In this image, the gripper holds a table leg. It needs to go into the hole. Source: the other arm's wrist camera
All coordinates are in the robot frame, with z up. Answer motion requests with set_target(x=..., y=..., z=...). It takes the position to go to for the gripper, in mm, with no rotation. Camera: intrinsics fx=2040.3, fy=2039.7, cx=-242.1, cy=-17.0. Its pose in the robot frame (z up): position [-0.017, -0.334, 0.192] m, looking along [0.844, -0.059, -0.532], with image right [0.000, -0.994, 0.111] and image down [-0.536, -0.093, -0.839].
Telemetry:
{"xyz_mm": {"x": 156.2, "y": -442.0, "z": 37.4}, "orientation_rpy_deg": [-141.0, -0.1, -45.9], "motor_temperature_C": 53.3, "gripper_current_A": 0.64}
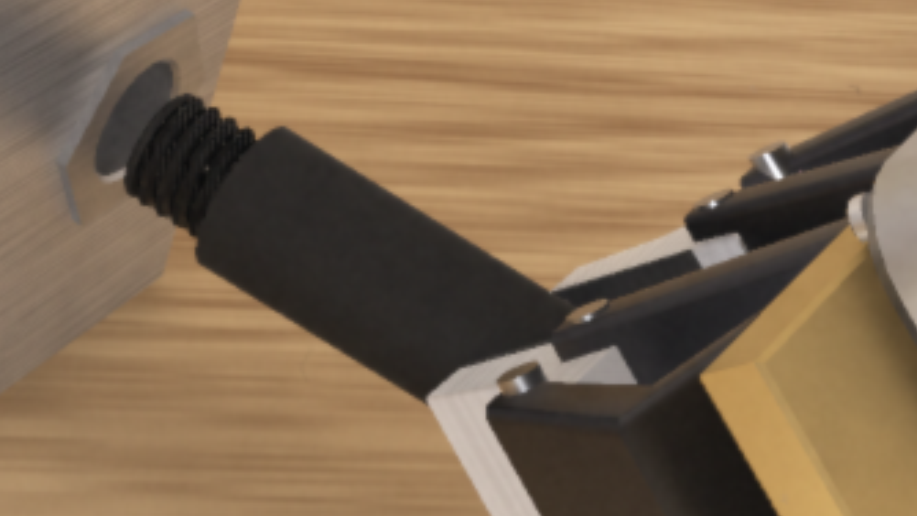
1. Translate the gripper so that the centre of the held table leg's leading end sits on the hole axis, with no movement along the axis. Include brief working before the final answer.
Now at {"x": 156.2, "y": -442.0, "z": 37.4}
Move by {"x": 1.3, "y": -1.2, "z": 0.1}
x: 156.2 + 1.3 = 157.5
y: -442.0 - 1.2 = -443.2
z: 37.4 + 0.1 = 37.5
So: set_target(x=157.5, y=-443.2, z=37.5)
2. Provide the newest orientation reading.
[-141.0, -0.1, -45.9]
